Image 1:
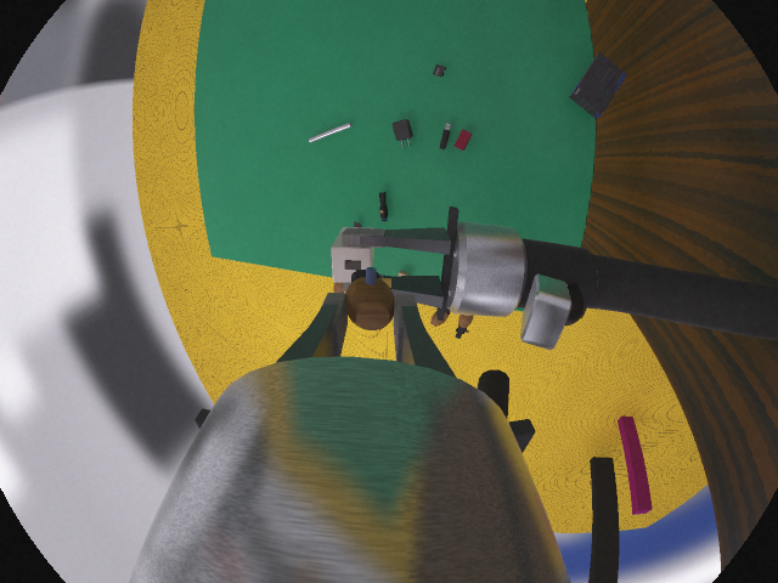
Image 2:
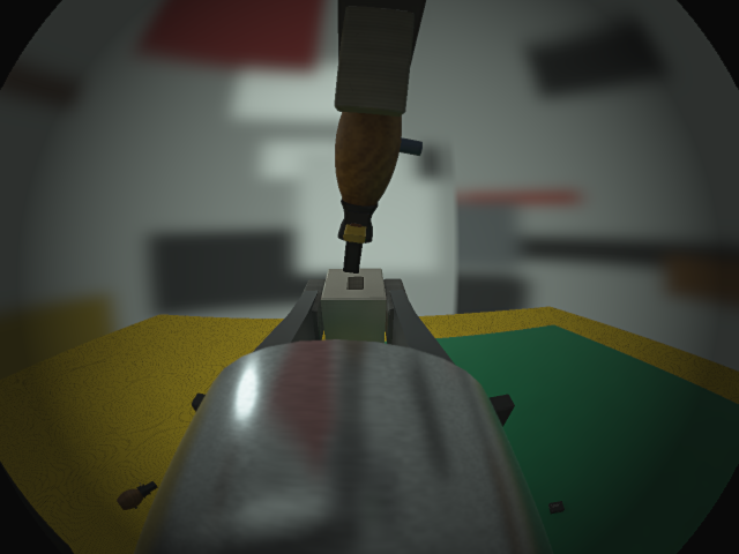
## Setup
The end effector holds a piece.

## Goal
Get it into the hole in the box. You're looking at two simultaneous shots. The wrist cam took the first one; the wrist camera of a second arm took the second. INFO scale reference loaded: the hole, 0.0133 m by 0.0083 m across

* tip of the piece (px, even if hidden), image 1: [364, 274]
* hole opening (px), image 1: [352, 265]
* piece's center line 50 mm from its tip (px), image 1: [369, 298]
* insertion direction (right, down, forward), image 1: [-0.02, -0.47, 0.88]
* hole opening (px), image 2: [355, 282]
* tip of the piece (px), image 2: [351, 265]
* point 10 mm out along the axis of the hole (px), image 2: [354, 265]
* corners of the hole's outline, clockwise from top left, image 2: [347, 276], [363, 276], [363, 289], [346, 289]
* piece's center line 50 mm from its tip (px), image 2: [366, 152]
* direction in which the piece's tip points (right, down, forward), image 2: [-0.14, 0.81, 0.57]
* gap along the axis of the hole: 14.5 mm
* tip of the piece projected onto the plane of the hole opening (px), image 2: [352, 293]
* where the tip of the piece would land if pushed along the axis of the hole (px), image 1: [365, 266]
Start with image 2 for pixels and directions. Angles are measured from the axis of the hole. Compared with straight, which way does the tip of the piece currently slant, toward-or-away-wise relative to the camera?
Away from the camera
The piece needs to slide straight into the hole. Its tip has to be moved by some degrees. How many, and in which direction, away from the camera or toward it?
7.5 degrees, toward the camera.
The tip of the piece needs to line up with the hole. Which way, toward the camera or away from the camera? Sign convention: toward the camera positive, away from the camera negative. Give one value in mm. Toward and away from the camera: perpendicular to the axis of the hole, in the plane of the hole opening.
-9.9
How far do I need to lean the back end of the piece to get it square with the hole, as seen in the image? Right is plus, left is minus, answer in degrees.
-7.2°
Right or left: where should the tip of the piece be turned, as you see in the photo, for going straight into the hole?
right
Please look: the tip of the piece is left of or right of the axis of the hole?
left
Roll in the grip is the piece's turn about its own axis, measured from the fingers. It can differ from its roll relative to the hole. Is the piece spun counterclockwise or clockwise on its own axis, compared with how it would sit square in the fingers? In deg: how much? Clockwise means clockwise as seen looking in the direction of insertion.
clockwise, 1.9°
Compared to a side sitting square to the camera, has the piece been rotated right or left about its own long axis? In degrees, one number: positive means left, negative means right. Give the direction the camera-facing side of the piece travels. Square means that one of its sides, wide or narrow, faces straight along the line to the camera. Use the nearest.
0.9
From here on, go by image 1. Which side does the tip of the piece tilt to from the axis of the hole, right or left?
left
